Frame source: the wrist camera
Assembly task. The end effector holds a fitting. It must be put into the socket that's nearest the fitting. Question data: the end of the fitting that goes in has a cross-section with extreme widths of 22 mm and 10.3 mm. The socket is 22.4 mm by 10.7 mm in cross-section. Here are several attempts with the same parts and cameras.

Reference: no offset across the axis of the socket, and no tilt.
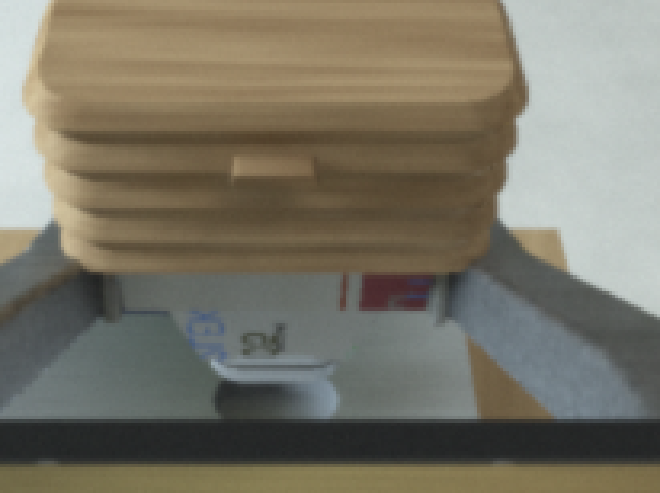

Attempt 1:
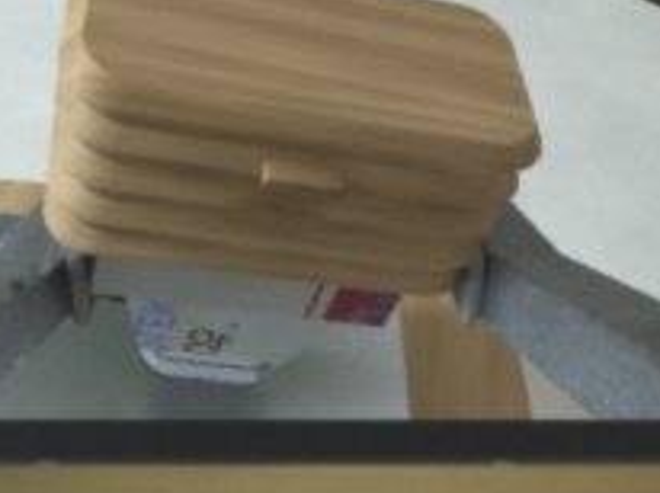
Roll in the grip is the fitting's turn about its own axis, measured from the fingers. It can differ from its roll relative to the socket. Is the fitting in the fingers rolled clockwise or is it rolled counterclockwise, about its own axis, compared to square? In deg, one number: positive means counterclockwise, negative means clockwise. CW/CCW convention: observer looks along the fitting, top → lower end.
2.0
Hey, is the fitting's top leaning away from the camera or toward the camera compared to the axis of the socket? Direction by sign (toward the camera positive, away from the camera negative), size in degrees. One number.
0.0
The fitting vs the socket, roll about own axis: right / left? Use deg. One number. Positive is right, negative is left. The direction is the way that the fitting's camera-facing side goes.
2.1
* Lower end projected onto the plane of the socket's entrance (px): (203, 378)
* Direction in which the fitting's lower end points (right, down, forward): [-0.25, 0.62, 0.74]

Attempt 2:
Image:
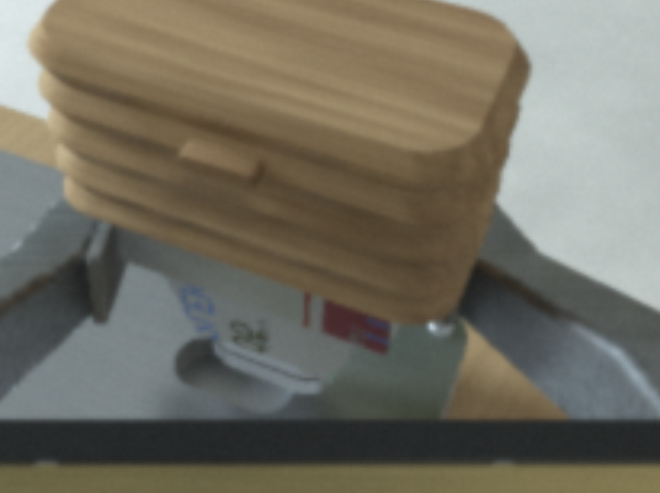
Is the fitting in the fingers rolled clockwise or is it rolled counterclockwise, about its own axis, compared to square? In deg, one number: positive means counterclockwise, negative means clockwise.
-24.2
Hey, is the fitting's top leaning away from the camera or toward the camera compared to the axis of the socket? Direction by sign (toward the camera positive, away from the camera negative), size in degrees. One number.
-0.9
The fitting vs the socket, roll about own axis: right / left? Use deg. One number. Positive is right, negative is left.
0.3
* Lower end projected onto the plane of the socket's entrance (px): (276, 383)
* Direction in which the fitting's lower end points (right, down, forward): [0.00, 0.65, 0.76]
